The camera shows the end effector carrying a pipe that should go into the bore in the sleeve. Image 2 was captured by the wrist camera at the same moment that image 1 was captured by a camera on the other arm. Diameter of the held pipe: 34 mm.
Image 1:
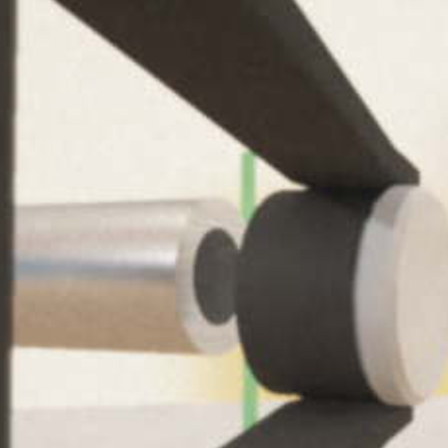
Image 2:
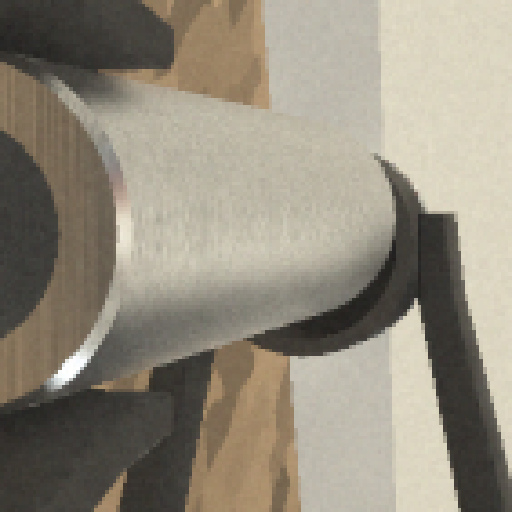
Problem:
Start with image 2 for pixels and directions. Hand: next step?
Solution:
Move the pipe 3.0 mm to the left and 5.2 mm toward the bottom of the picture. Then slide it straight in.
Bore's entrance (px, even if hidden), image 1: (286, 292)
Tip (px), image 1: (219, 277)
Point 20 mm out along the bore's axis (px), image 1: (200, 290)
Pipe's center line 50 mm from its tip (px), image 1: (32, 276)
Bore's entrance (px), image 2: (301, 246)
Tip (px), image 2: (295, 217)
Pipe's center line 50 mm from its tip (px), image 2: (216, 221)
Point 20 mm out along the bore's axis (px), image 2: (277, 247)
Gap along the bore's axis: 18.8 mm
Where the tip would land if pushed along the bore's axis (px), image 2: (317, 218)
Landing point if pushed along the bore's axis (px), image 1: (298, 278)

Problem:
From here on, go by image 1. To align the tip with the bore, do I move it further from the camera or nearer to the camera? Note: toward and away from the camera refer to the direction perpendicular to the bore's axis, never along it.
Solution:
Nearer

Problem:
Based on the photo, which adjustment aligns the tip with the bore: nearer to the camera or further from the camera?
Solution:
Nearer
